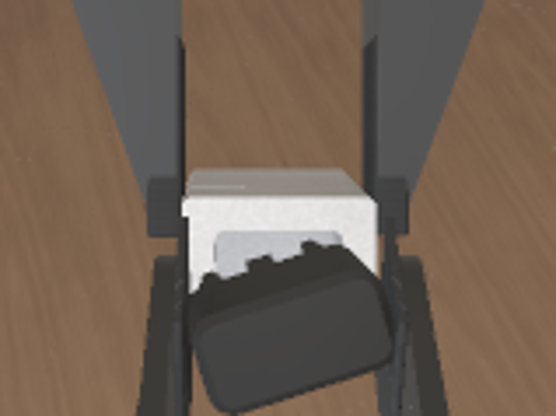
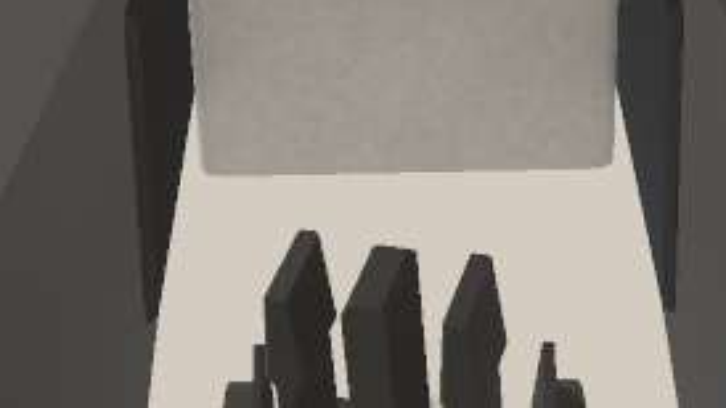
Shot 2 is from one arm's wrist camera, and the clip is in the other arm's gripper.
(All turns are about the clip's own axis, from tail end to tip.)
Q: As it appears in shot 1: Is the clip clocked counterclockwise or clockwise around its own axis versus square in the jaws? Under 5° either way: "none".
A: counterclockwise
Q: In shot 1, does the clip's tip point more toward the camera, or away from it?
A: away
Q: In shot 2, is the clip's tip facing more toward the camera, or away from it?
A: toward
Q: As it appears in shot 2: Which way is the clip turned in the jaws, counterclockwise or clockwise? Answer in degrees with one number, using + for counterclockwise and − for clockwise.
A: -17
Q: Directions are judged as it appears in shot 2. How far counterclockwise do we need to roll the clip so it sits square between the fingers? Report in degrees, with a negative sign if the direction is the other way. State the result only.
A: 17
